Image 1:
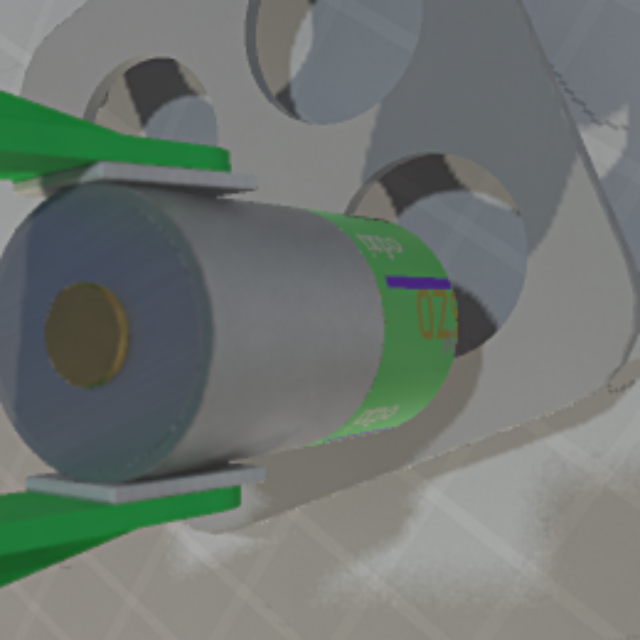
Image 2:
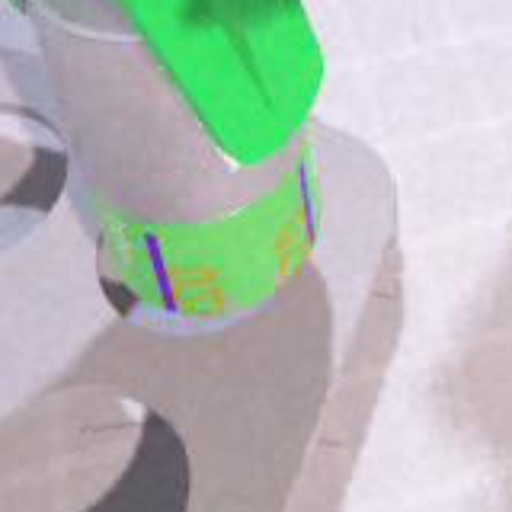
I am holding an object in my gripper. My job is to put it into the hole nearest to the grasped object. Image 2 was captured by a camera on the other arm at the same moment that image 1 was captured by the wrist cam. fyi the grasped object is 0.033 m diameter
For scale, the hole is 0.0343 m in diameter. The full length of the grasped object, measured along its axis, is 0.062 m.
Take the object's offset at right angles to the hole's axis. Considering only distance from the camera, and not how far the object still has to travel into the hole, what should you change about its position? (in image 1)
Move it closer to the camera

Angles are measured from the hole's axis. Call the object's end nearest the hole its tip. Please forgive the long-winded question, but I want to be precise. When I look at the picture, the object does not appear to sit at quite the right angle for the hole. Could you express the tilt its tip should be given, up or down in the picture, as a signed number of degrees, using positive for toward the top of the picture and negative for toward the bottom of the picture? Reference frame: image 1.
+2°

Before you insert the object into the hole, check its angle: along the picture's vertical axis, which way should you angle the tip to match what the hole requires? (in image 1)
Up

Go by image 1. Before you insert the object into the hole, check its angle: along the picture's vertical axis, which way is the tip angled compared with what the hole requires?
Down

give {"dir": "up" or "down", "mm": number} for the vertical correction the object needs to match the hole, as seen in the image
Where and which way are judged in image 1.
{"dir": "up", "mm": 10.0}

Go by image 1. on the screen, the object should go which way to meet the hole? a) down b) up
b
